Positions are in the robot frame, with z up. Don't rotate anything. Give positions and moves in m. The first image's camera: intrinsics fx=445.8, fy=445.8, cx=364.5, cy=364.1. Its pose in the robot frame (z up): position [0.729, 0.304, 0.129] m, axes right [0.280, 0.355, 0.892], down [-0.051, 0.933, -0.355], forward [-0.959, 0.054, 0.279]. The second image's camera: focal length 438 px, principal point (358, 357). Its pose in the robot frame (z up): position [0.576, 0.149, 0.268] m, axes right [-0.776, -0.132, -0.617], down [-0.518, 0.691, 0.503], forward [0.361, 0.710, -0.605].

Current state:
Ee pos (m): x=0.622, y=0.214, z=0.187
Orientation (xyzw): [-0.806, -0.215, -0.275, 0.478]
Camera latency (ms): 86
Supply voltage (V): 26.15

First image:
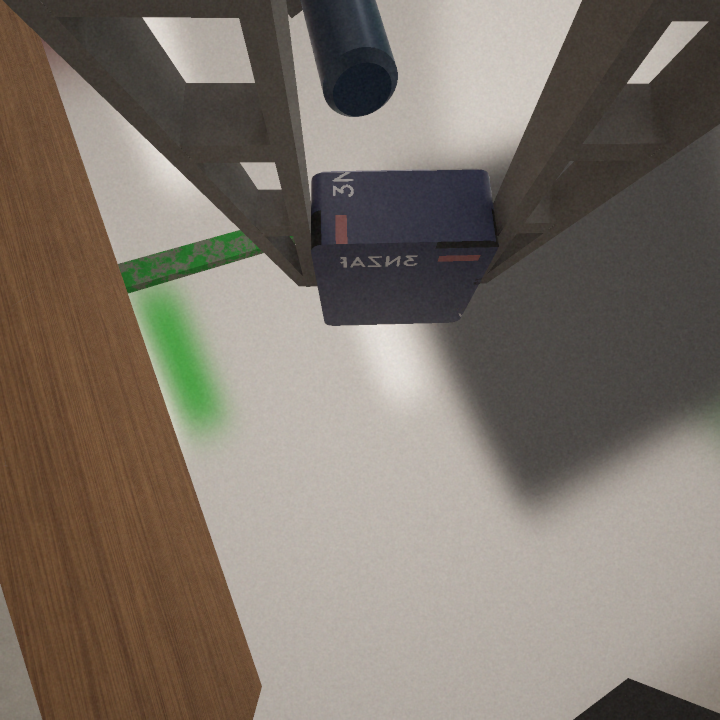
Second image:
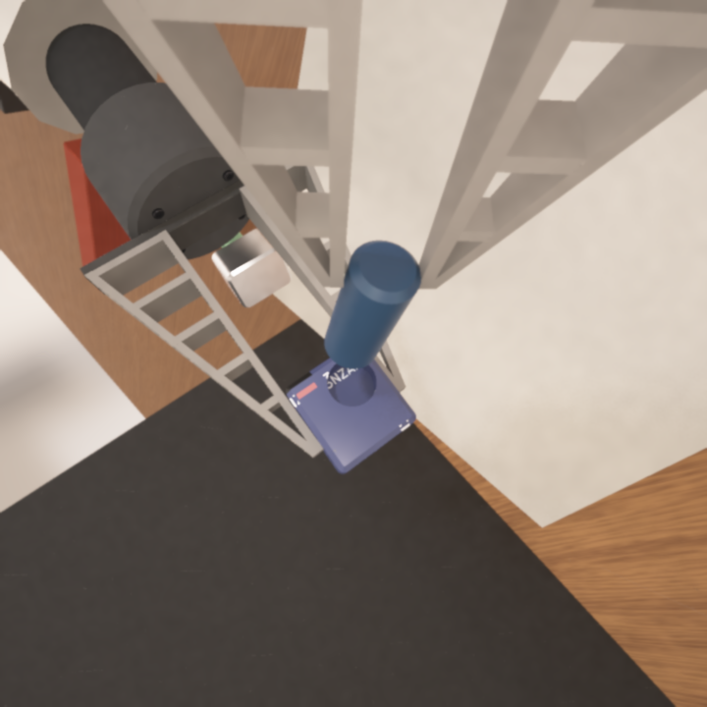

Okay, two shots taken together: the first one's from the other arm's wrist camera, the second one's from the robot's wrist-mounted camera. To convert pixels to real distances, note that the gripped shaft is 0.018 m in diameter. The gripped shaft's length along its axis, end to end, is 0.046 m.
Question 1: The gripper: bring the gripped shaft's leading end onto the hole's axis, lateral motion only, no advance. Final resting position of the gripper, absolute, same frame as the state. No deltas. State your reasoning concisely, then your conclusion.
Now at x=0.622, y=0.214, z=0.187
Move by x=-0.005, y=0.002, z=0.002
x: 0.622 - 0.005 = 0.617
y: 0.214 + 0.002 = 0.216
z: 0.187 + 0.002 = 0.189
Final answer: x=0.617, y=0.216, z=0.189
